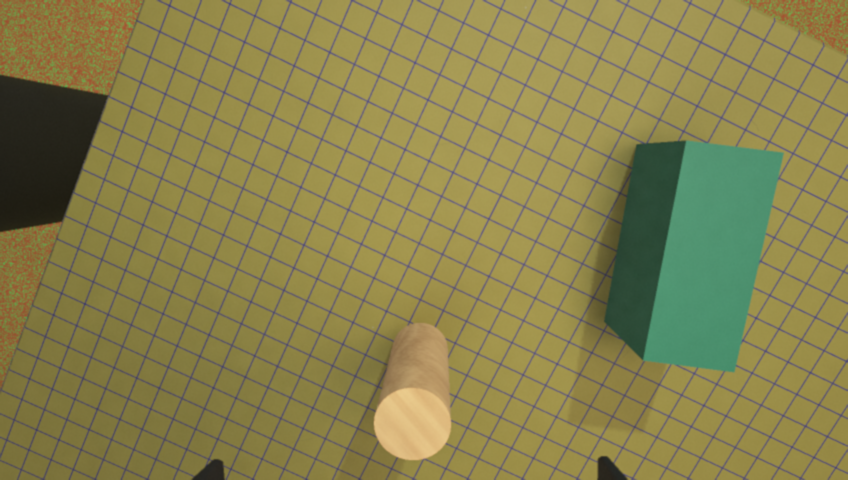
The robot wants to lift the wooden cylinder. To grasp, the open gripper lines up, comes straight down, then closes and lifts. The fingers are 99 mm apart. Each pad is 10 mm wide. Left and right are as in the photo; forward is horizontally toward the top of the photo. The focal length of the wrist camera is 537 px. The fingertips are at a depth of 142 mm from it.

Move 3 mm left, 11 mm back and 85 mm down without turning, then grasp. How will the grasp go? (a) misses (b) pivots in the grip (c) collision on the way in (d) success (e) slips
d
